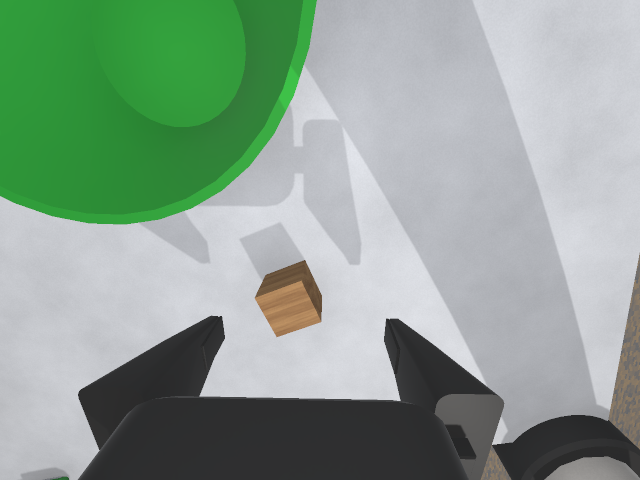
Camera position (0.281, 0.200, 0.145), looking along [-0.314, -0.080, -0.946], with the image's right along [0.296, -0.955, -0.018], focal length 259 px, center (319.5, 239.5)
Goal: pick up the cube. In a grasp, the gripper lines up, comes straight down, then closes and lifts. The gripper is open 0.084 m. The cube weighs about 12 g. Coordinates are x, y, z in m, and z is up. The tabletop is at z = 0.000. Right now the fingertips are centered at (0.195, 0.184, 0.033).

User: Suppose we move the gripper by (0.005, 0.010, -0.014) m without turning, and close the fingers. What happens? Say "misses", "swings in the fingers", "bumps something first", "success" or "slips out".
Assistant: success
